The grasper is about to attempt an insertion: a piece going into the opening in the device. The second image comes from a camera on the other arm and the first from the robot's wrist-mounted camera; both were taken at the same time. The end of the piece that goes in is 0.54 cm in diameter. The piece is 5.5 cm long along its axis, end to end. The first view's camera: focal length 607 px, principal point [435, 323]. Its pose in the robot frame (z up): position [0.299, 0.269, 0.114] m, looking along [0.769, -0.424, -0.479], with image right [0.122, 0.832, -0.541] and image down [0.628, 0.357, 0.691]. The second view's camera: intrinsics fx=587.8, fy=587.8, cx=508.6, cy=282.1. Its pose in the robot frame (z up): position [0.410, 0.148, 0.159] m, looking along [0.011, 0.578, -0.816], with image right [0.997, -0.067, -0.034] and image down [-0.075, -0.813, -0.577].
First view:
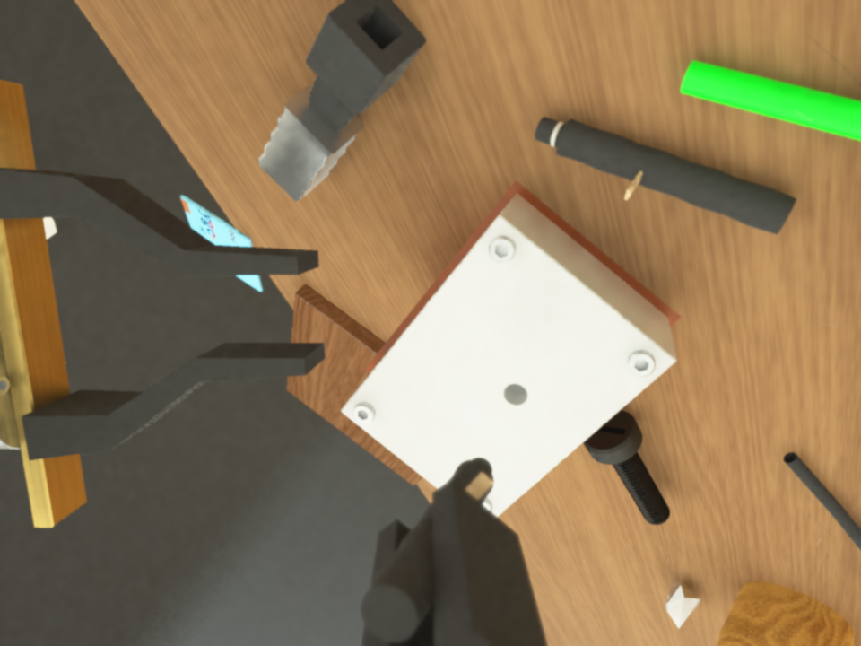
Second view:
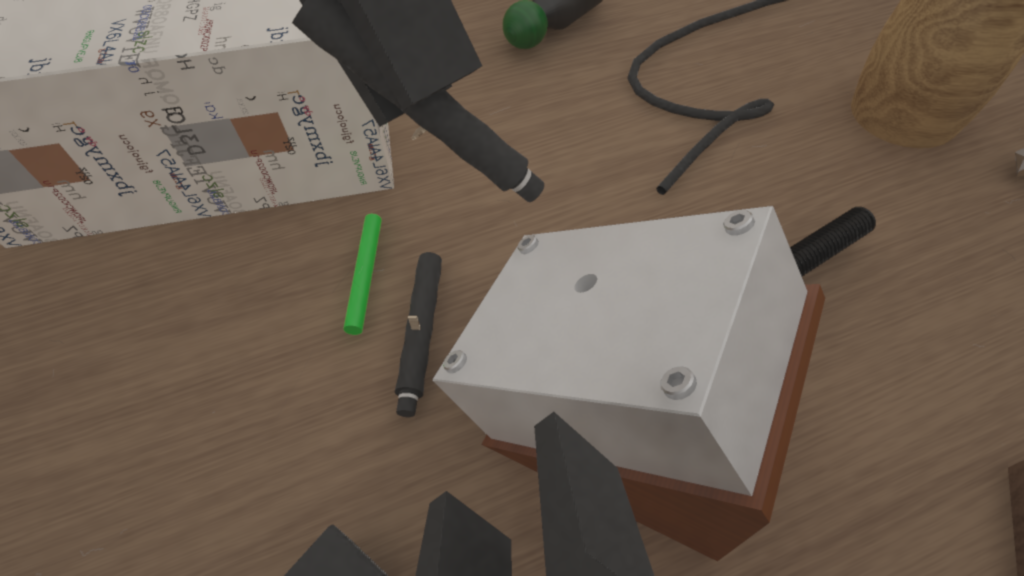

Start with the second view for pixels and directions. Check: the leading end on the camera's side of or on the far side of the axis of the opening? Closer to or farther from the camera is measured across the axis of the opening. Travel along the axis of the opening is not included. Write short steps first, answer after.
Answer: The second view: leading end at [535, 192], opening at [585, 283]
The first view: leading end at [480, 469], opening at [515, 394]
Let g be the gap along the axis, d the offset away from the second view's camera, and s the offset to the right in the second view
s ≈ 2.2 mm
In the second view it looks 21.6 mm out along the axis: 0.82 g + 0.58 d - 0.01 s = 21.6
In the first view it looks -2.4 mm across the axis (right is positive): 0.93 d + 0.38 s = -2.4
Solving: g = 28.8 mm, d = -3.5 mm
Answer: Camera's side
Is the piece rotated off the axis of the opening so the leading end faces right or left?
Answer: Right
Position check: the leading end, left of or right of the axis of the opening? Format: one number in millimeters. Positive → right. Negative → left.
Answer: +2.2
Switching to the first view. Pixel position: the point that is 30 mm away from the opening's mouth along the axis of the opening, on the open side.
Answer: [494, 463]
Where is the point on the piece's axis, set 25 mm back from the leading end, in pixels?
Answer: [449, 517]
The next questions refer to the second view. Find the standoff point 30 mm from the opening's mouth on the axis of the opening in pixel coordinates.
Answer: [520, 188]
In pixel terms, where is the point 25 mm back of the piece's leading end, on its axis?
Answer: [442, 116]
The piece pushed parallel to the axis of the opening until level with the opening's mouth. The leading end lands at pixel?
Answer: [598, 285]
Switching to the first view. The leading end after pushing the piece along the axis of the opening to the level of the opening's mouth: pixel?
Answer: [502, 402]
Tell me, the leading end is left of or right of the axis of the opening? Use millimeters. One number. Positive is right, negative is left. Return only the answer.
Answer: -2.4
